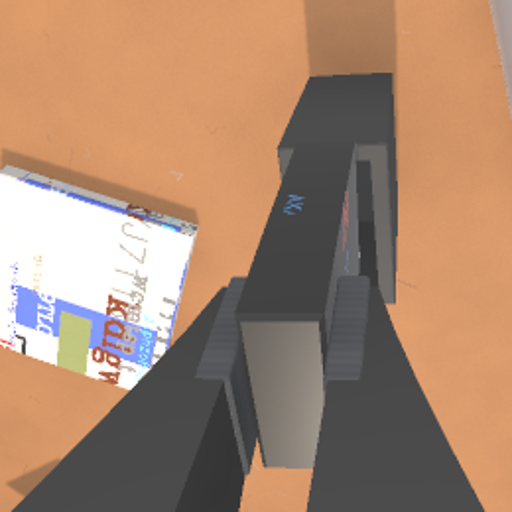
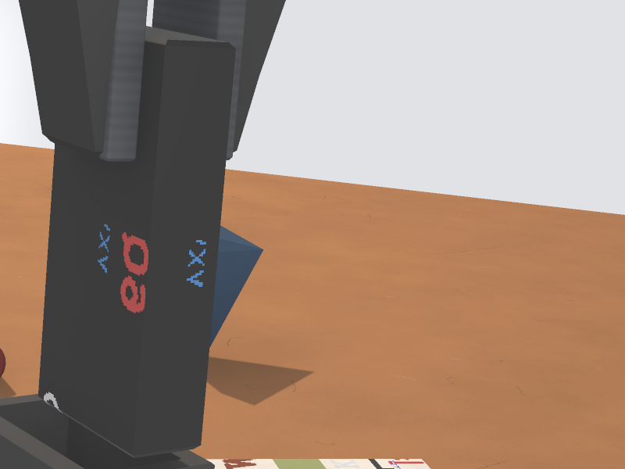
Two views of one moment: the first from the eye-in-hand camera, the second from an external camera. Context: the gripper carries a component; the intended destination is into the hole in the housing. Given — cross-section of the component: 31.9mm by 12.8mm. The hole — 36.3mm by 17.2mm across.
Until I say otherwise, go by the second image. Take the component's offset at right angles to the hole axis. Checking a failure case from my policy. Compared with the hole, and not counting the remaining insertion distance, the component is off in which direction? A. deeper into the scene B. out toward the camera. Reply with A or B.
B

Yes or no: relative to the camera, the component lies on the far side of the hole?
No

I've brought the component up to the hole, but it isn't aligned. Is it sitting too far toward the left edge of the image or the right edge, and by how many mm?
The right edge, 5.8 mm

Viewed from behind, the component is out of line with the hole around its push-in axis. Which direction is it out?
Clockwise

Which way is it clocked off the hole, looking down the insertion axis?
Clockwise

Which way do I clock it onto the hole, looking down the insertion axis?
Counterclockwise
